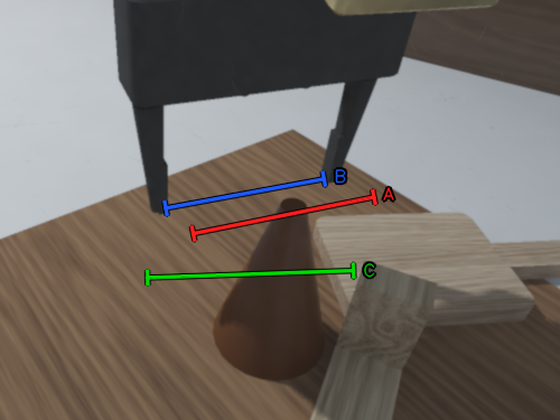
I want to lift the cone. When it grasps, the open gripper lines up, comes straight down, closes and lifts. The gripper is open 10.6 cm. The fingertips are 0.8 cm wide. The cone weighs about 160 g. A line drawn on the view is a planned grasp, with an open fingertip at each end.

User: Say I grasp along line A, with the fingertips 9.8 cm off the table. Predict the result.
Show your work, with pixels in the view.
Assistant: Open fingertips: (193, 233) and (374, 197)
Way in: clear.
The fingers overlap it by 0.6 cm from their tips.
Width at the pads: 1.6 cm
Once gripped, the pads press on it about 15° from head-on.
Weight: about 160 g
Center of mass: (275, 299), 0.1 cm horizontally from the middle of where it's gripped
The pads can hold that.
Answer: It's held firmly, and lifts cleanly.
